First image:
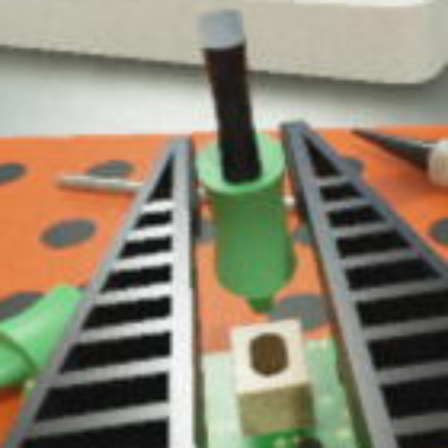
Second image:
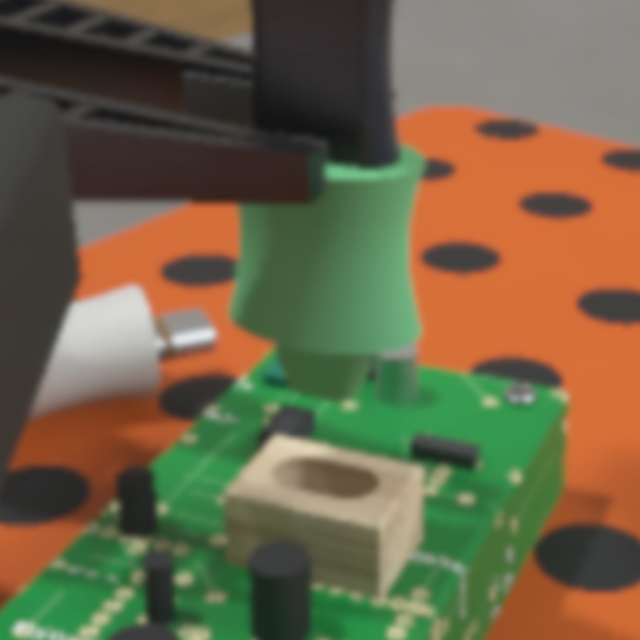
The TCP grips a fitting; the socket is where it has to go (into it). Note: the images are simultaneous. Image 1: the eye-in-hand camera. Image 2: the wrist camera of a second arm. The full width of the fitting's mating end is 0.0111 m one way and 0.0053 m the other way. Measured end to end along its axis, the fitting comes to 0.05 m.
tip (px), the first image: x=261, y=303
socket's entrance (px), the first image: x=268, y=354
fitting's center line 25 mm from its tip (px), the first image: x=242, y=175
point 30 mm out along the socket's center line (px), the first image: x=247, y=207
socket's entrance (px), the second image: x=325, y=477
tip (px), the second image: x=324, y=391
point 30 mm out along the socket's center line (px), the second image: x=323, y=229
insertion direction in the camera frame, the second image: [-0.02, 0.94, 0.35]
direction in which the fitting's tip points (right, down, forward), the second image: [-0.02, 0.94, 0.35]
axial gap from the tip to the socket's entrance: 10.8 mm
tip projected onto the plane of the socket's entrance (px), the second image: x=325, y=477
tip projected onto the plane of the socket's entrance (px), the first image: x=268, y=354

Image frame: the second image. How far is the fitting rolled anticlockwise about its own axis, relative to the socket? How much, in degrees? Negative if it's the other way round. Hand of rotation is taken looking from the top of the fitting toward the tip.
0

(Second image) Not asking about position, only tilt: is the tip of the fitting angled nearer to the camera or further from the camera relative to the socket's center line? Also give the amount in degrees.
0°

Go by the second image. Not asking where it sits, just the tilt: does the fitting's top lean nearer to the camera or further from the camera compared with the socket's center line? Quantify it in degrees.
0°

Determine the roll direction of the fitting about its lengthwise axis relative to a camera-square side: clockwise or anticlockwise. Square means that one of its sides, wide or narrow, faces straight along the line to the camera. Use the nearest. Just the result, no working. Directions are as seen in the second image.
clockwise
